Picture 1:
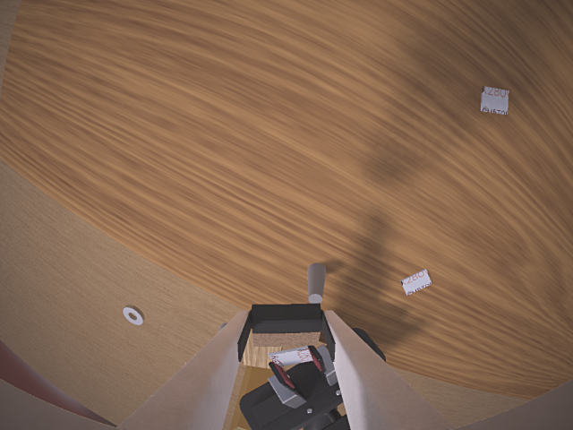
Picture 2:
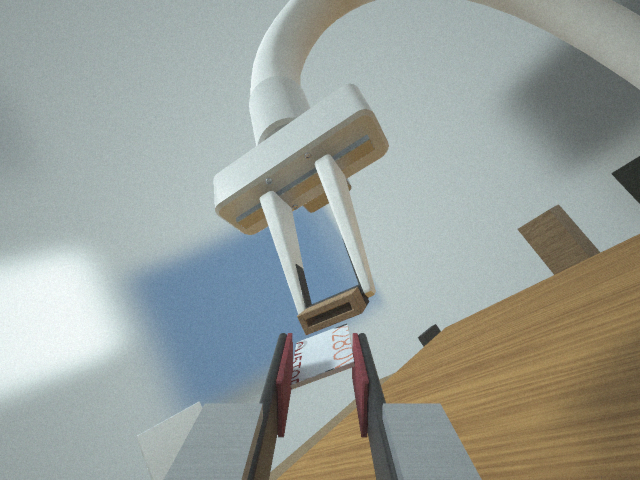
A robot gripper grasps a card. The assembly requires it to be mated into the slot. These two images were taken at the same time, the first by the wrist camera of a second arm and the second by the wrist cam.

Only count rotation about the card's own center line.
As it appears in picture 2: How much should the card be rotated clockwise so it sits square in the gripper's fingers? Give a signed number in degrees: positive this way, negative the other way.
22.1
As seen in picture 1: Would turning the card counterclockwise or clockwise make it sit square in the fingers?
Counterclockwise
